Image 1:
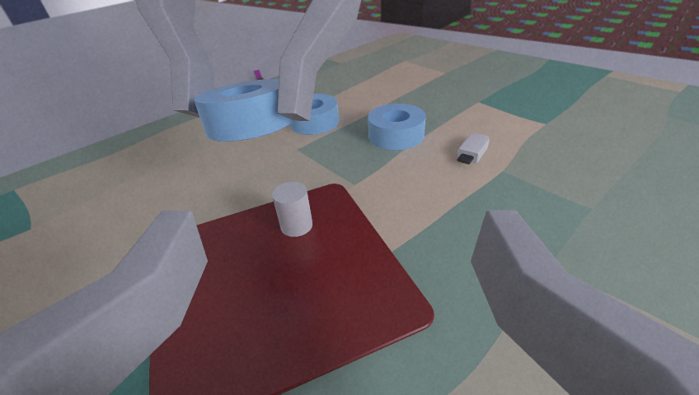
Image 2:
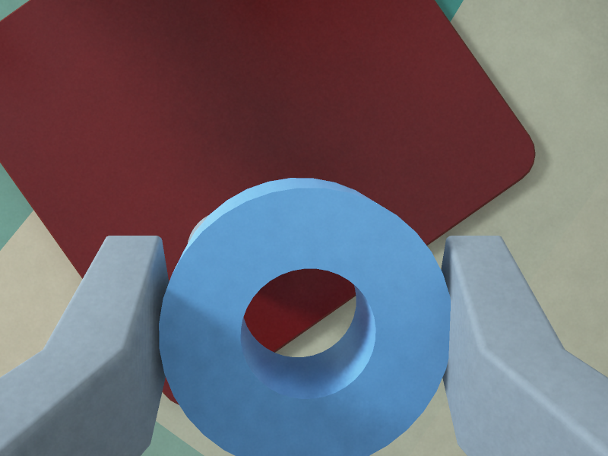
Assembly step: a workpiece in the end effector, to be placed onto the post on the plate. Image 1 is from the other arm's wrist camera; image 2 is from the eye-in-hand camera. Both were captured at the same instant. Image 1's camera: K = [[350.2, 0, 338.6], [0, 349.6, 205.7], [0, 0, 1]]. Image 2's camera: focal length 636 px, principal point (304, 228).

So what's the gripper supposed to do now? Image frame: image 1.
Swing the workpiece's back end 10° toward the camera, pivoting on its leading end. Shift the workpiece 10.2 mm right and 12.9 mm toward the camera. Then push it straight on.
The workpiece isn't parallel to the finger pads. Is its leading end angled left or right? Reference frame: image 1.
Right
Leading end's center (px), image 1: (250, 125)
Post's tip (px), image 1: (289, 192)
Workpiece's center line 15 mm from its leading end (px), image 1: (241, 91)
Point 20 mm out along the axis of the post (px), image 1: (281, 156)
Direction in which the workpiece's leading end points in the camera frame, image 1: [0.13, 0.85, 0.51]
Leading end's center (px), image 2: (299, 302)
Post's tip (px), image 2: (227, 251)
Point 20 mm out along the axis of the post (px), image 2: (213, 256)
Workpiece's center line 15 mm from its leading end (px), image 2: (308, 333)
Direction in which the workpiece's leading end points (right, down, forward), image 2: [-0.09, -0.16, 0.98]
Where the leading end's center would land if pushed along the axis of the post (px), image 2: (300, 283)
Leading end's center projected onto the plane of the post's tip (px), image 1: (265, 181)
